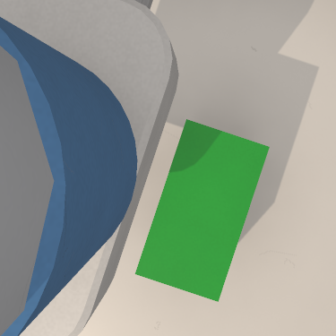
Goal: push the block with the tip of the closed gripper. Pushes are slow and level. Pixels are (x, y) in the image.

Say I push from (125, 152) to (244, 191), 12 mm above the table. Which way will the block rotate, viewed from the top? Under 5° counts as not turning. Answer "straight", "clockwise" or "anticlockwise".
clockwise
